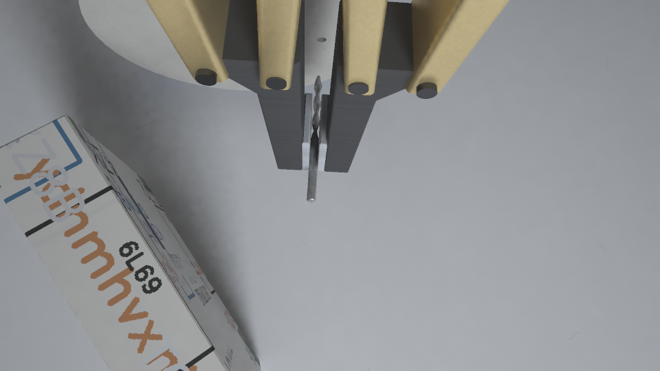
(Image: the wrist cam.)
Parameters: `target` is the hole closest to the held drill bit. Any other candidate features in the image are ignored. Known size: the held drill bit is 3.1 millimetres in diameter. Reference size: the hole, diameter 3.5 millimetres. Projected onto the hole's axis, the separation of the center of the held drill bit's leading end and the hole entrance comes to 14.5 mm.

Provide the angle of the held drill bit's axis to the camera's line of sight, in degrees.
54.7

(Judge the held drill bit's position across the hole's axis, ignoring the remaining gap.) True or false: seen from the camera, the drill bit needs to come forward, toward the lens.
True

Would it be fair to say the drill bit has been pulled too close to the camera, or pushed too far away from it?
pushed

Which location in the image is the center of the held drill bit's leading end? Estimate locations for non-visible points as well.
(318, 77)

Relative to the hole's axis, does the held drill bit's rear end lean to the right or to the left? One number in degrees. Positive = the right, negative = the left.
-4.1

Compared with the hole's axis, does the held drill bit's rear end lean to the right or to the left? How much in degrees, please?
4.1° left

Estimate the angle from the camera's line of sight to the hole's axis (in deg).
61.6

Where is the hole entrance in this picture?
(321, 39)

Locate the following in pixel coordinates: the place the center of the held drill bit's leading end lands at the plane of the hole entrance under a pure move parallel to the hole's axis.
(317, 42)

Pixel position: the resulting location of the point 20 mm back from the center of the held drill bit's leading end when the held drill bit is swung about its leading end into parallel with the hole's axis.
(320, 128)

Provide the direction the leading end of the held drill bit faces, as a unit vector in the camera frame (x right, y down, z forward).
[0.04, -0.93, 0.37]

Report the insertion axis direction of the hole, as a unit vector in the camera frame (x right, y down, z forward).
[-0.03, -0.99, 0.17]

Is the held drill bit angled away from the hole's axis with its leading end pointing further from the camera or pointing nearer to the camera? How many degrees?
11.7° further

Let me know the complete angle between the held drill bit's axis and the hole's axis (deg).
12.4
